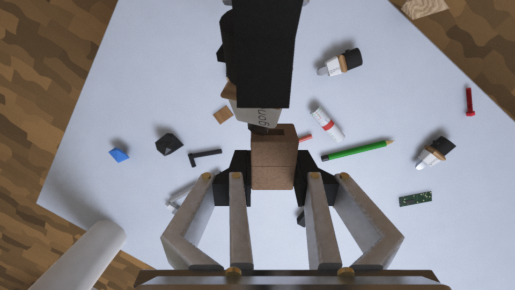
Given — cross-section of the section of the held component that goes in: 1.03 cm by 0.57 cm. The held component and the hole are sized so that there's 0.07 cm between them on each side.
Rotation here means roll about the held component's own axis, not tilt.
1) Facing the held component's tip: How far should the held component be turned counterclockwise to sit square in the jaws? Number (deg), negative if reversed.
-18
